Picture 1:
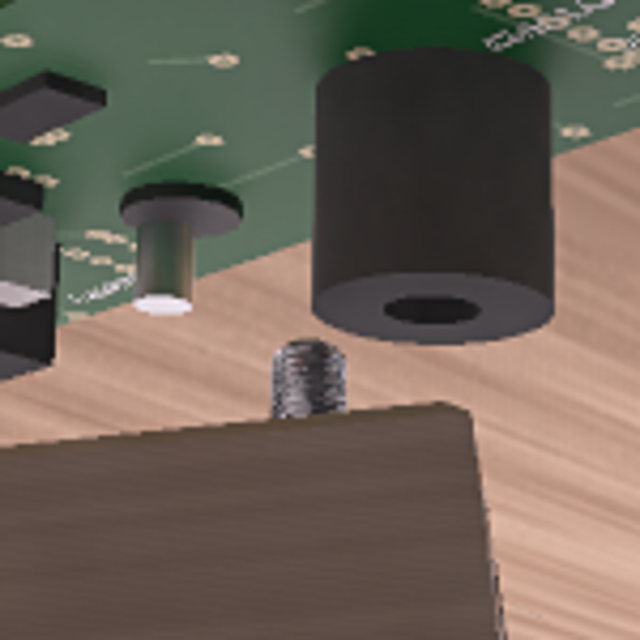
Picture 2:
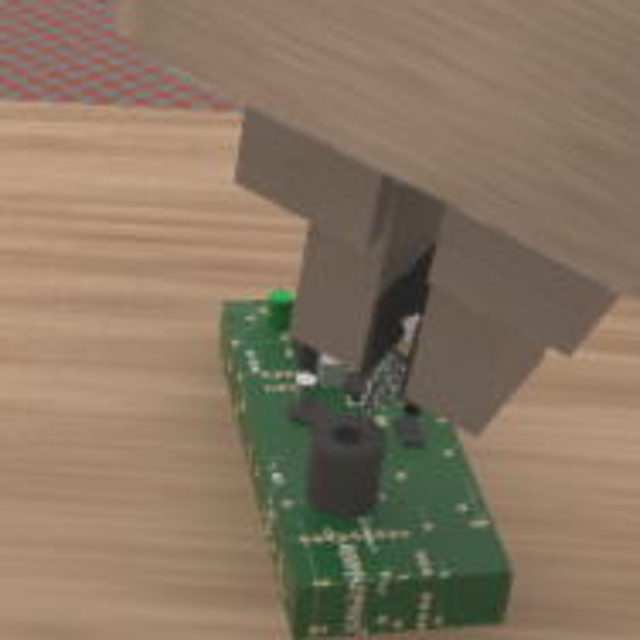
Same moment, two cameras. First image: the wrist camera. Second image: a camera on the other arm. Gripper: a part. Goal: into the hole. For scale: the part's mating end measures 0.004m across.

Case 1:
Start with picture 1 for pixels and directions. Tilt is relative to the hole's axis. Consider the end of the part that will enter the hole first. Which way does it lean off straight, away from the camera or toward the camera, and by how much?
Away from the camera, 22°

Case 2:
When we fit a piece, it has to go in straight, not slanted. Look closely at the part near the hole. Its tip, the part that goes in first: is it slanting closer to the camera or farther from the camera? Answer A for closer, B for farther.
B

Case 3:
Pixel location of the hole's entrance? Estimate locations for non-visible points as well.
(432, 310)

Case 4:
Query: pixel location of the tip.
(309, 360)

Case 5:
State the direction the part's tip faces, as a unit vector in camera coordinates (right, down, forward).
[0.11, -0.72, 0.68]

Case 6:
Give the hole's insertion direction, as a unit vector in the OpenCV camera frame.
[0.07, -0.93, 0.36]

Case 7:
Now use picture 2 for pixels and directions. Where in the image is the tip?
(372, 404)

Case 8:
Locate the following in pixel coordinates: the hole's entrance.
(347, 435)

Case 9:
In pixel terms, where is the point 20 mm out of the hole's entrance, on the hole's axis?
(358, 332)

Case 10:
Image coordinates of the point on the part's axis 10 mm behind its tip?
(396, 366)

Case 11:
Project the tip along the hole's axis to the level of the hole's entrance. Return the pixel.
(370, 418)

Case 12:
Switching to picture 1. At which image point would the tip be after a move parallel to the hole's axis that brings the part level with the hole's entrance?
(310, 307)

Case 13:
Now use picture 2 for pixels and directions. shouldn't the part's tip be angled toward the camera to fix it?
yes

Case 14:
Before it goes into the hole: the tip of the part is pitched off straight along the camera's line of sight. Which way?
Away from the lens
